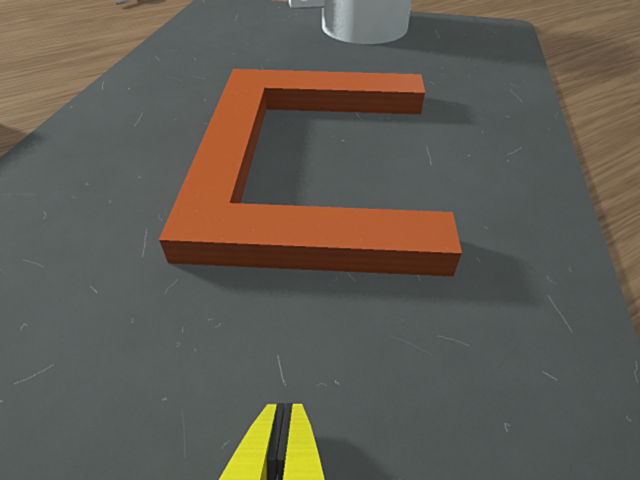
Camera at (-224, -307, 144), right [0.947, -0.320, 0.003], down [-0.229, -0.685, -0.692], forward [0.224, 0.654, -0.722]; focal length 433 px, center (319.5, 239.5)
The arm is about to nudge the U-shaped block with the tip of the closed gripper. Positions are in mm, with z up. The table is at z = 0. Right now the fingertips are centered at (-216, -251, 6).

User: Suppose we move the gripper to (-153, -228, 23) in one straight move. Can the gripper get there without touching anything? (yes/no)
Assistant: yes

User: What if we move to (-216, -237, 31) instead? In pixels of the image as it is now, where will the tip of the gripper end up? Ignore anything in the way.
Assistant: (268, 333)
